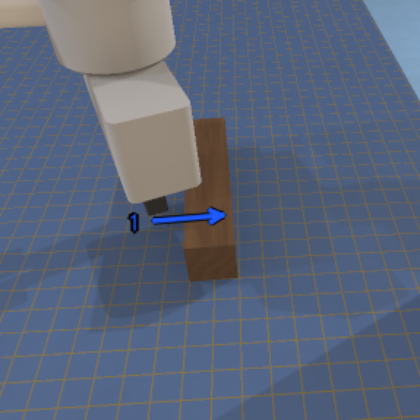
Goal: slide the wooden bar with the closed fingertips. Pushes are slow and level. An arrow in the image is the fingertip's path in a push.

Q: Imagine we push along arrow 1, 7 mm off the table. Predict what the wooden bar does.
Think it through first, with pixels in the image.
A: The push goes from (154, 220) to (222, 215).
In the image, it goes mostly right.
The center of mass is at (209, 189). Projected to the push's height, it's at (210, 198).
The push's line passes below the center of mass.
Pushing right, below the center of mass, turns it counterclockwise.
Answer: It slides, and turns counterclockwise by about 25° (seen from above).
